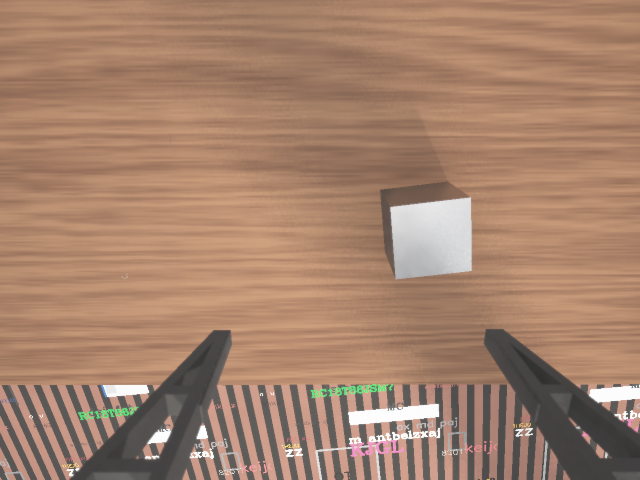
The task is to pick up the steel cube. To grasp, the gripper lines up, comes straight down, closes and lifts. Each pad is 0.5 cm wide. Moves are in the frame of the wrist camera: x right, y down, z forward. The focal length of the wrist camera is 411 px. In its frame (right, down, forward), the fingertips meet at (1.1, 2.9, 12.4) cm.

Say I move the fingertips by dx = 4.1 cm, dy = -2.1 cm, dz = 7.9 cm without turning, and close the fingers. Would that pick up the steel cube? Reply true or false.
true

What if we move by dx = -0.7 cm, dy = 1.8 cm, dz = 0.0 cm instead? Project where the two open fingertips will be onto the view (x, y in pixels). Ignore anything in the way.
(207, 395) and (460, 394)

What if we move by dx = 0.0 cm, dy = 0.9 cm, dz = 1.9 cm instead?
(243, 351) and (462, 350)
